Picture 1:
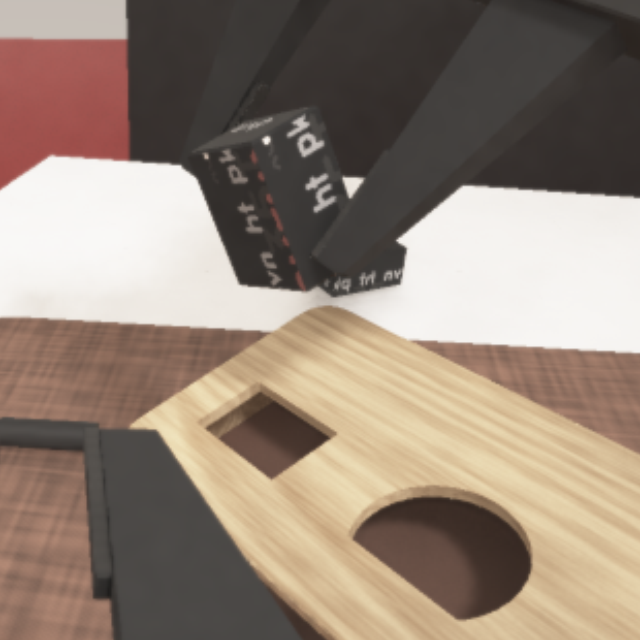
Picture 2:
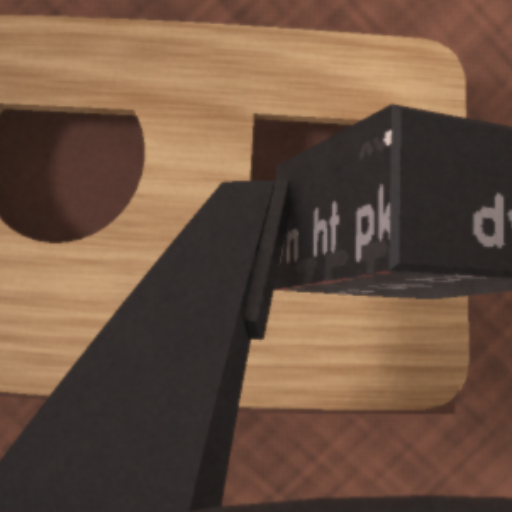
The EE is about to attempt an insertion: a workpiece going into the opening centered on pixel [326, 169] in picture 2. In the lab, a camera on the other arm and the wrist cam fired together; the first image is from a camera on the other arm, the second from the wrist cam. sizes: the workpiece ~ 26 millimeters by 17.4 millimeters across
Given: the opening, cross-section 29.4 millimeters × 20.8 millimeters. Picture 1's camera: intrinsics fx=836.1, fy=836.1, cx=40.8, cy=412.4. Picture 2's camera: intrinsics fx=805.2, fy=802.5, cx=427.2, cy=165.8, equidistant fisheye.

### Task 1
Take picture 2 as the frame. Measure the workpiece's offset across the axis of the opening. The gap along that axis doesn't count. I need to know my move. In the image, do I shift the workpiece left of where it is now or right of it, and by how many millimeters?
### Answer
Left of it, 1.4 mm
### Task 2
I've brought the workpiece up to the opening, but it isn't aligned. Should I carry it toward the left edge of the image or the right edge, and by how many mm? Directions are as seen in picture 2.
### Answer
The left edge, 1.4 mm
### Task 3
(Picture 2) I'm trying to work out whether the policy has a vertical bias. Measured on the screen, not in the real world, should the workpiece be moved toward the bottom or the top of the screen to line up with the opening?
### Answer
Top
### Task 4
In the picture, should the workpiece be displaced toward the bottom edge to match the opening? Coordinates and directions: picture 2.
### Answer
No
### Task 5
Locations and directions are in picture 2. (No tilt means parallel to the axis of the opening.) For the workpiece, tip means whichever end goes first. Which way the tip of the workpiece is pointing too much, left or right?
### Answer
It points too much to the left.
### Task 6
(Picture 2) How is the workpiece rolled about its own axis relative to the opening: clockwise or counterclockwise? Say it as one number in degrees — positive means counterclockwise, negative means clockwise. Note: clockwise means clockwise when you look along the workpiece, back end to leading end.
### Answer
0
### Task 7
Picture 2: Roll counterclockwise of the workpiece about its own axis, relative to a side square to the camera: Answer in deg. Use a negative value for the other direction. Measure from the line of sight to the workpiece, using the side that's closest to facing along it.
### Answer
-18
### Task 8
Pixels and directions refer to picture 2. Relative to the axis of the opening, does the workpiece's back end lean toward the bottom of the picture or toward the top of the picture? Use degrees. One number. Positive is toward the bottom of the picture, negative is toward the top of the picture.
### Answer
1
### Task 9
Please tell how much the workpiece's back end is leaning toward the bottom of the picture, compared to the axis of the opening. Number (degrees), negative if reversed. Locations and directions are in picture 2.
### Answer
1
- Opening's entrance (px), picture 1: [264, 427]
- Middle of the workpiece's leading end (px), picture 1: [301, 272]
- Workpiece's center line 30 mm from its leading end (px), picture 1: [255, 149]
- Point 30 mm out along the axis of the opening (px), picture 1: [245, 335]
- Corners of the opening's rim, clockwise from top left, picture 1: [196, 422], [258, 381], [338, 433], [271, 480]
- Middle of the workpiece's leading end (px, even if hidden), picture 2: [355, 236]
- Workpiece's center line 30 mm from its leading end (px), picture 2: [474, 203]
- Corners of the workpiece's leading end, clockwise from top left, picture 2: [279, 172], [427, 191], [427, 294], [274, 285]
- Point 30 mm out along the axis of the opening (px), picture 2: [344, 124]
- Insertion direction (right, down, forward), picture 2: [-0.21, 0.24, 0.95]
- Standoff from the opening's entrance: 35.9 mm
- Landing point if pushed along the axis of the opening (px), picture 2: [331, 265]
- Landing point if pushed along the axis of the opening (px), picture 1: [317, 386]
